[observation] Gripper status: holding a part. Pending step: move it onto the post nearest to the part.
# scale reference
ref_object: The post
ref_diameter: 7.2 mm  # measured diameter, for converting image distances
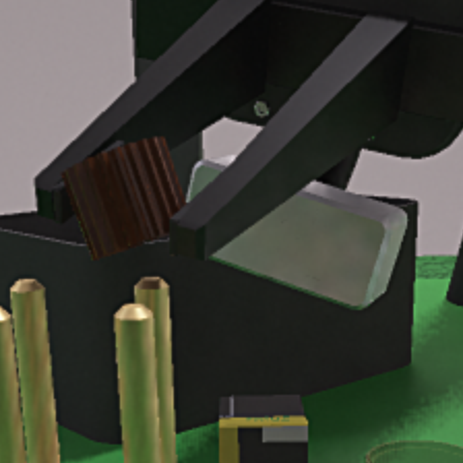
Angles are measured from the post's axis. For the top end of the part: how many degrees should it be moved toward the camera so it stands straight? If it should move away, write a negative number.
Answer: +10.1°

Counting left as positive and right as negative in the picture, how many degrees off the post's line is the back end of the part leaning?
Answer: 16.6°

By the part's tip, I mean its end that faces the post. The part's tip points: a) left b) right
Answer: b

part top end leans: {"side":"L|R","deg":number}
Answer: {"side":"L","deg":16.6}

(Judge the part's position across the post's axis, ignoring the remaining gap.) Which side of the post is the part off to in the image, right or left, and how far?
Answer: Left, 1 mm

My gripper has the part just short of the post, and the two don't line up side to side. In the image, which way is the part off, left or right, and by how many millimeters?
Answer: Left, 1 mm
